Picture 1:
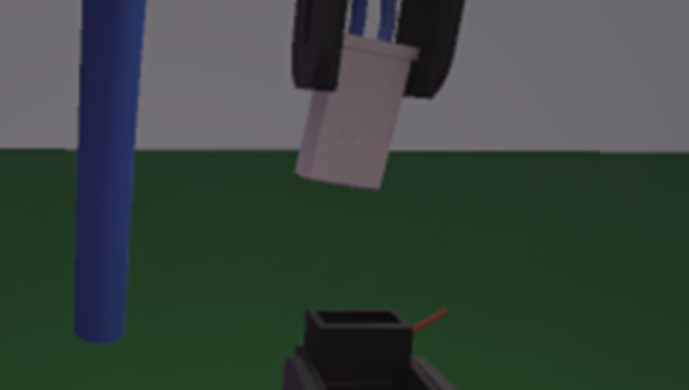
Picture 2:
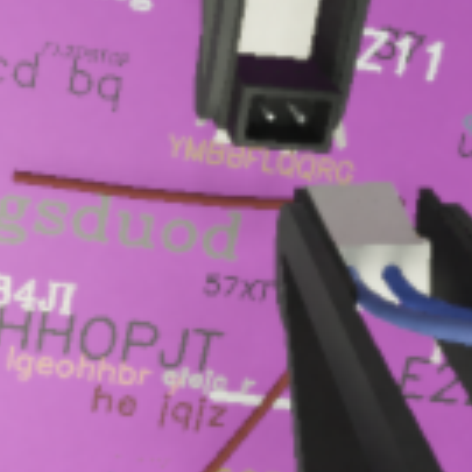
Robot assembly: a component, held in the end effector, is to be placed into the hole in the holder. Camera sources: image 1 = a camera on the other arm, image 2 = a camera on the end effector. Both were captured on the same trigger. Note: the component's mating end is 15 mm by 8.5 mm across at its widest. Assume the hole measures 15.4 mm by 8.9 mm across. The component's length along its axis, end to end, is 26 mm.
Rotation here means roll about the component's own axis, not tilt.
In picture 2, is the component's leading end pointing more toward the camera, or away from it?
away
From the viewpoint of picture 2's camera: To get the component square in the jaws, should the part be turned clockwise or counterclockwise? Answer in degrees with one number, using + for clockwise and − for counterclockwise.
4.2
